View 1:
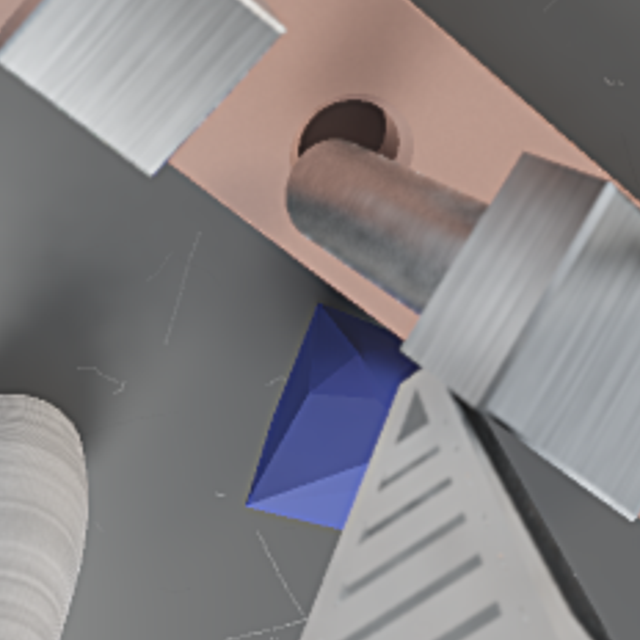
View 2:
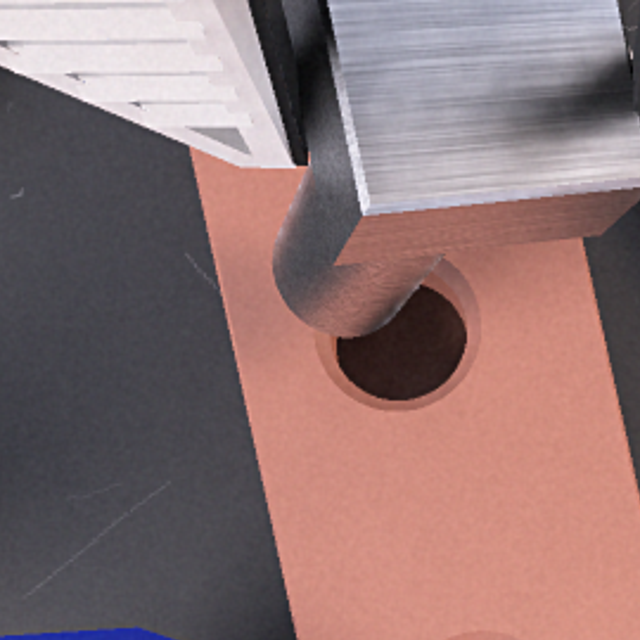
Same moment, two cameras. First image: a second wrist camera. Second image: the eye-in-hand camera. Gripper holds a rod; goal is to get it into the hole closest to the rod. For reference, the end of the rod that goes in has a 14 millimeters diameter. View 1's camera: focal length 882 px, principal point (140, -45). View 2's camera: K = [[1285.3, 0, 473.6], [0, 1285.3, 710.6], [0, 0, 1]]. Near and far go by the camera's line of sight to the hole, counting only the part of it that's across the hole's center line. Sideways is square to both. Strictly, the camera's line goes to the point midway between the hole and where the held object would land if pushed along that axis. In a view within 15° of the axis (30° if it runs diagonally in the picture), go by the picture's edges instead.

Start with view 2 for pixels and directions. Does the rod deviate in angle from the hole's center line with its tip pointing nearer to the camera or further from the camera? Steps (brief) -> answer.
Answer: Tip at (337, 274)
30 mm back along its center line: (413, 151)
If it were straight, that would be at (289, 140)
The difference has a component of 38.5 px nearer to the camera
At about 12.48 px/mm, that's 38.5 / 12.48 = 3.1 mm
Its tail end leans asin(3.1 / 30) = 6° that way, so its tip points further from the camera
=> Further
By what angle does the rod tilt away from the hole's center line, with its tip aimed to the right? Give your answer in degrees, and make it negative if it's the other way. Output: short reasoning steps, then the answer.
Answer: Tip at (337, 274)
30 mm back along its center line: (413, 151)
If it were straight, that would be at (289, 140)
The difference has a component of 115.5 px to the right
At about 12.59 px/mm, that's 115.5 / 12.59 = 9.2 mm
Its tail end leans asin(9.2 / 30) = 18° that way, so its tip points to the left
=> -18
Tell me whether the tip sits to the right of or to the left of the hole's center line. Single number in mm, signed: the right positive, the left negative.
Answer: -4.4
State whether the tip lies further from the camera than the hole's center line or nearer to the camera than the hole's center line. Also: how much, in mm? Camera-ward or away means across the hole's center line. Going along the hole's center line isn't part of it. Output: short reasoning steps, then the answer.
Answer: View 2: tip at (337, 274), hole at (397, 327)
View 1: tip at (323, 186), hole at (352, 152)
Let g be the gap along the axis, d the offset away from view 2's camera, and s the offset to the right in view 2
s ≈ -4.4 mm
In view 2 it looks 6.5 mm out along the axis: 0.31 g + 0.95 d + 0.05 s = 6.5
In view 1 it looks 1.9 mm out along the axis: 0.53 g - 0.79 d - 0.3 s = 1.9
Solving: g = 7.8 mm, d = 4.5 mm
=> Further, 4.5 mm
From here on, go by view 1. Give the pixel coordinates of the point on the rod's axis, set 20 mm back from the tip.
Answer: (415, 238)
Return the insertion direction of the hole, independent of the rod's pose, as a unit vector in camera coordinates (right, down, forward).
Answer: [-0.07, -0.25, 0.97]
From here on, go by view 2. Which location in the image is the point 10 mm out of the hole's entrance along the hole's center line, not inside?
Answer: (389, 296)
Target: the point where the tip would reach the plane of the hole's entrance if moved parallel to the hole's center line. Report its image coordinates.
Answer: (346, 300)
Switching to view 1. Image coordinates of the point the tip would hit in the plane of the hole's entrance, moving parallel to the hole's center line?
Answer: (309, 159)
